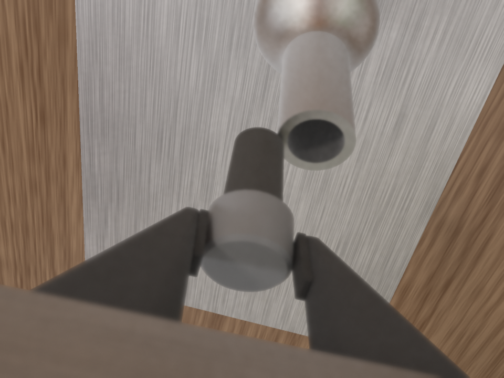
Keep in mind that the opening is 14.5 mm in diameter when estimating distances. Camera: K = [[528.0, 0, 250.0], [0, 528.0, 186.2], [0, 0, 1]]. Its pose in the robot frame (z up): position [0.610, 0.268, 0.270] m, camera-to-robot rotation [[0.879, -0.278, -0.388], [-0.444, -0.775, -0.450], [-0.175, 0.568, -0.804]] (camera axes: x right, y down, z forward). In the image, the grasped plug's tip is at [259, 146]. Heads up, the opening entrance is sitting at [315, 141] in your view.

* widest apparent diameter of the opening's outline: 58 px
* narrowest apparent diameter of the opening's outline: 44 px
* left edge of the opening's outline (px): [287, 140]
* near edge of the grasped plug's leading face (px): [259, 127]
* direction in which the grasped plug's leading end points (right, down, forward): [0.09, -0.71, 0.70]
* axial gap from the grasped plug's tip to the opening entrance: 2 mm
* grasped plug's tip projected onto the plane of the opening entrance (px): [259, 142]

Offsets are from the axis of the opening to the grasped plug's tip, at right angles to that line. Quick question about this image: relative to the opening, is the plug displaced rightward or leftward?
It's displaced leftward.

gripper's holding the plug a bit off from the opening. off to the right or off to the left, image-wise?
to the left

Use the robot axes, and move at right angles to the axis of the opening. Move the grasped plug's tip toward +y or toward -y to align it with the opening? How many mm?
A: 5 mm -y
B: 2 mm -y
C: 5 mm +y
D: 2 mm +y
A

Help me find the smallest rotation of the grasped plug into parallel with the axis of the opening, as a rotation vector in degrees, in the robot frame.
[0, 0, 0]

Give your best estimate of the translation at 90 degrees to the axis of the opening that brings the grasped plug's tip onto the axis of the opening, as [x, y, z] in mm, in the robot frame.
[13.3, -5.4, -1.1]

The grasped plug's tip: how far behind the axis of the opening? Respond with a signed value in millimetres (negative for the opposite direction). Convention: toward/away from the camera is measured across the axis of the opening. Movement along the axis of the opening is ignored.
1

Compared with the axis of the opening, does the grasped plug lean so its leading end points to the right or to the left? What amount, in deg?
0 deg

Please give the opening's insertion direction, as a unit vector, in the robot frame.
[0.00, 0.19, -0.98]

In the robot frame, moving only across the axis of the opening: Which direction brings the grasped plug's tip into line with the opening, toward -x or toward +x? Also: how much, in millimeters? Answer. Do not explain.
+x, 13 mm
